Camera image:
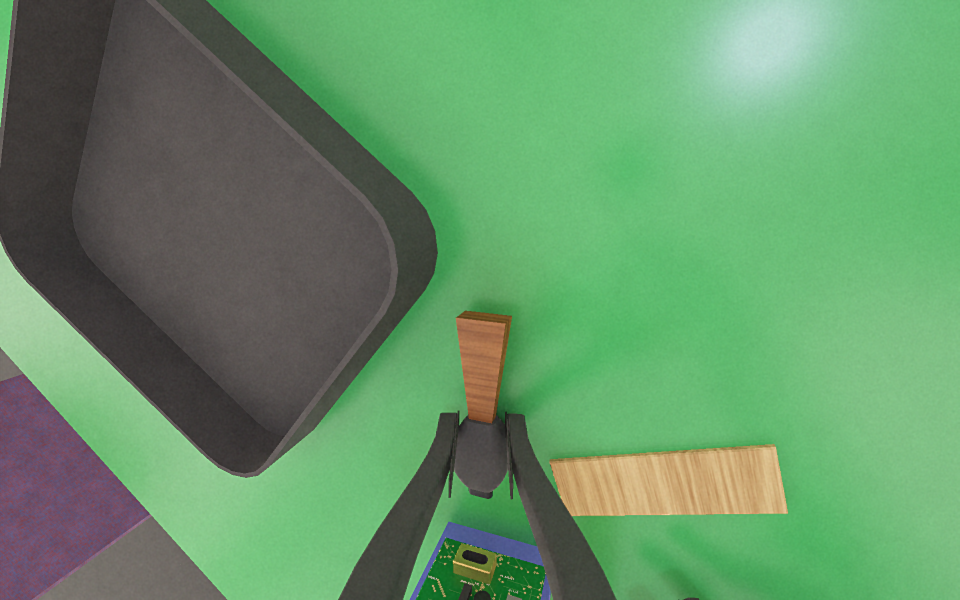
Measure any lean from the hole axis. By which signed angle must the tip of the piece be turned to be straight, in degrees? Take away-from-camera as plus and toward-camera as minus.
+2°

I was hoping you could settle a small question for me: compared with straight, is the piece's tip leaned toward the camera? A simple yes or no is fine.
Yes

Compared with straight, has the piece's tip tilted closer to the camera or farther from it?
Closer to the camera.

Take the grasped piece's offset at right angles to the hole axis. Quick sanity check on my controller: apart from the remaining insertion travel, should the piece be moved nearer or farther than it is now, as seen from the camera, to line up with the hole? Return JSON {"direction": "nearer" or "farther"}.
{"direction": "nearer"}

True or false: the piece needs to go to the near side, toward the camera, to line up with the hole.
True

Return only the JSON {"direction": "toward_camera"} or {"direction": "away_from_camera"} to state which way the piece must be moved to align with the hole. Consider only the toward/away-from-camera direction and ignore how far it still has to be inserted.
{"direction": "toward_camera"}

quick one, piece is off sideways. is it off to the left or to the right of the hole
to the right

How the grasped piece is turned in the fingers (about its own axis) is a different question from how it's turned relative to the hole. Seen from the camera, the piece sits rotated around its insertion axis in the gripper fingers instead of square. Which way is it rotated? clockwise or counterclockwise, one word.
clockwise

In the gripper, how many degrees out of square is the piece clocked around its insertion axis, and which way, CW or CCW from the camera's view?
18° CW

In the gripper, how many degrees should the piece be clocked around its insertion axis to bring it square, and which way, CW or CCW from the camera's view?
18° CCW
